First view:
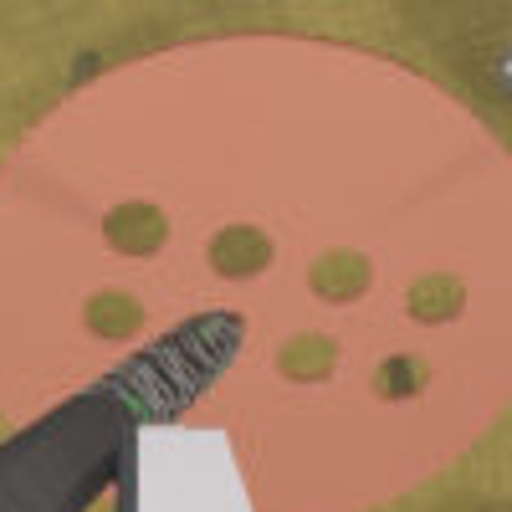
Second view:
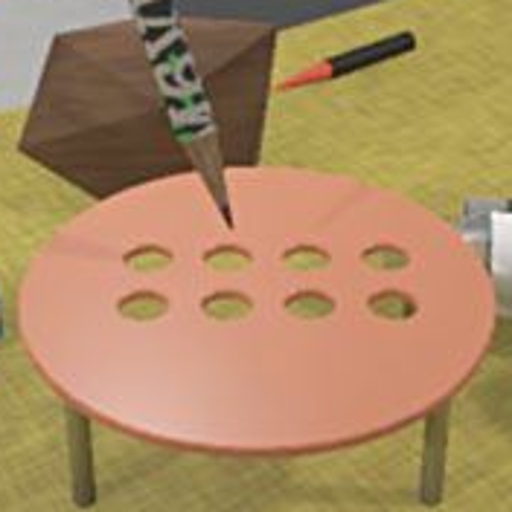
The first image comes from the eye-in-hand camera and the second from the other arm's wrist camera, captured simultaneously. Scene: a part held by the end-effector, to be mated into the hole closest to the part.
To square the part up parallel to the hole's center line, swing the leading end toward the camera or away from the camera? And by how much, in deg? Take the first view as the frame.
Toward, 26 degrees

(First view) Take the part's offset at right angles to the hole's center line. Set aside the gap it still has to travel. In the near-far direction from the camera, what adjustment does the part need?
Move it nearer the camera.

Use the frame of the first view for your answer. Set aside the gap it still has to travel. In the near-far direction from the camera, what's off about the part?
It's too far from the camera.

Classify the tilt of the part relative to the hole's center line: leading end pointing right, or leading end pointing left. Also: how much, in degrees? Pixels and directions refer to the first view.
Right, 11 degrees

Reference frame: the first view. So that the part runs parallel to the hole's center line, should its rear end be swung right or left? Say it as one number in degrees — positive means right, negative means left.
11

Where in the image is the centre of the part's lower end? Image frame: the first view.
(241, 316)

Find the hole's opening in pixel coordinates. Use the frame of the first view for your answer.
(240, 254)

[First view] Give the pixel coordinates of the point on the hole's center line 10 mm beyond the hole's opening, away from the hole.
(242, 287)

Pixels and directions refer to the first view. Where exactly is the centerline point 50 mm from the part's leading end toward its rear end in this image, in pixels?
(163, 379)

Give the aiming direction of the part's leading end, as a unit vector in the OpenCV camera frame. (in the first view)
[0.29, -0.22, 0.93]

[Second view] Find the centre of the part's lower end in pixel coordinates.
(231, 229)

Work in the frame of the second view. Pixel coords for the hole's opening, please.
(227, 256)

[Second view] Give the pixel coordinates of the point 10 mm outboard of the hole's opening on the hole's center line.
(226, 218)

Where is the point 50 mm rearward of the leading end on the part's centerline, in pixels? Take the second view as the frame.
(151, 5)

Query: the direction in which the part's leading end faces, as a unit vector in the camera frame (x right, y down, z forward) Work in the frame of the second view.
[0.33, 0.93, 0.14]

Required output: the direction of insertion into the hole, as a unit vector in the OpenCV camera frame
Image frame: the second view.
[0.01, 0.87, 0.50]

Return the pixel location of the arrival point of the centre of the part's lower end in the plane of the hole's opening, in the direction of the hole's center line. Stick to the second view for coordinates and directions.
(232, 269)

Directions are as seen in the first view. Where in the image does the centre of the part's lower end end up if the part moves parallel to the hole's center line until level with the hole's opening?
(238, 280)
